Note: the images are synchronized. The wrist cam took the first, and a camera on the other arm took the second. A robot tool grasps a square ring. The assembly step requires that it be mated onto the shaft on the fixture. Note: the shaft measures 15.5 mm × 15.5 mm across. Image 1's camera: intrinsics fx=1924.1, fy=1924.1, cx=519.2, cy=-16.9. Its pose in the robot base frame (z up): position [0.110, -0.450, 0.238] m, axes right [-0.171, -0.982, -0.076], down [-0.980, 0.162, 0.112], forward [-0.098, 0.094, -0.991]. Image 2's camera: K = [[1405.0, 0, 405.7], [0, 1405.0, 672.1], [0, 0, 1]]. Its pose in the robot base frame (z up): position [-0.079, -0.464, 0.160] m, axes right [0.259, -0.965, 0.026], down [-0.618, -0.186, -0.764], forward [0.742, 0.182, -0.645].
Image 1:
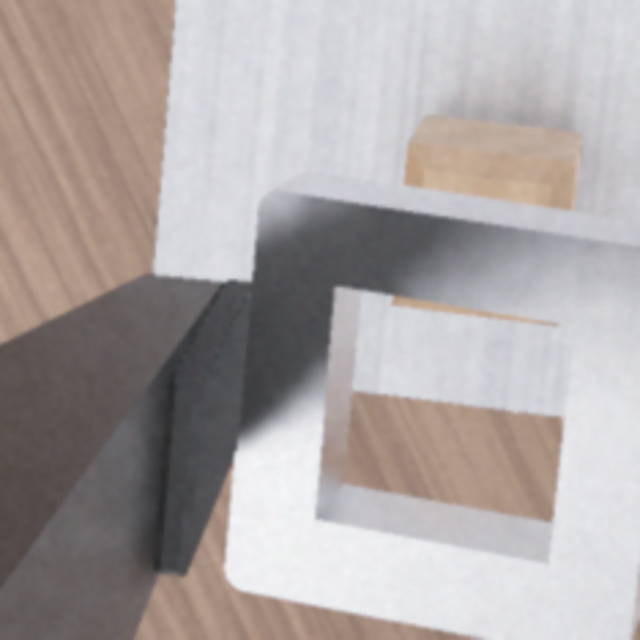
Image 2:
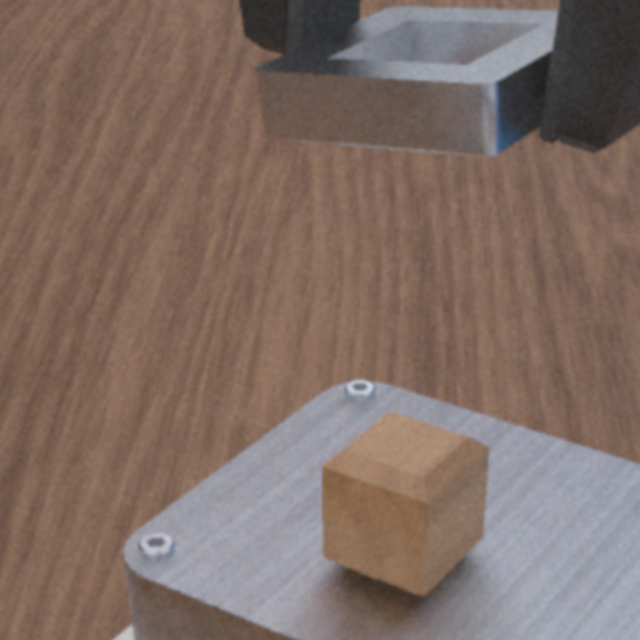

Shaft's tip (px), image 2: (407, 443)
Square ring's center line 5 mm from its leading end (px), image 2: (437, 58)
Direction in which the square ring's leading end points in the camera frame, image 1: [0.21, -0.10, 0.97]
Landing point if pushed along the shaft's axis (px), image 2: (427, 450)
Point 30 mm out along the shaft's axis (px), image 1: (442, 337)
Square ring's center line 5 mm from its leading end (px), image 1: (448, 416)
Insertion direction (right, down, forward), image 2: [-0.03, 0.76, 0.64]
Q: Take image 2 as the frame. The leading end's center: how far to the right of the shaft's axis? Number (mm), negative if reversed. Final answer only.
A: 2.6
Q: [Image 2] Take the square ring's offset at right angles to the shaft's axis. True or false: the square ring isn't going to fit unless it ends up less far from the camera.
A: False
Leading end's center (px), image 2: (441, 109)
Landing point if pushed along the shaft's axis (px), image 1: (513, 244)
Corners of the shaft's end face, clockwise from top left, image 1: (424, 170), (551, 185), (537, 309), (411, 293)
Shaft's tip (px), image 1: (481, 239)
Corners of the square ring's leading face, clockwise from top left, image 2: (258, 138), (397, 68), (617, 80), (495, 159)
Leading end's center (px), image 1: (466, 393)
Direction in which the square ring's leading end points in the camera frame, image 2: [0.09, 0.80, 0.59]
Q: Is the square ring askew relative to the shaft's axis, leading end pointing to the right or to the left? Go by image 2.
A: Right
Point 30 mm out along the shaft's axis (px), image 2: (414, 210)
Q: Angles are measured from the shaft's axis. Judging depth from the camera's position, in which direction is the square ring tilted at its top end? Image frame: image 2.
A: Away from the camera's position
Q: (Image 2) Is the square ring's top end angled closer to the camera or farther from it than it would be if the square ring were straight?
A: It's angled farther from the camera.
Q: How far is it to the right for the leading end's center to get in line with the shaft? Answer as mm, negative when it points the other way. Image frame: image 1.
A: -3.0
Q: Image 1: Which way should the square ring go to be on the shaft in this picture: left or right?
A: left
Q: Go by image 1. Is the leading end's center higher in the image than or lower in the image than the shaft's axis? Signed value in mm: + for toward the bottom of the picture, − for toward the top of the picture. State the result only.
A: 0.4
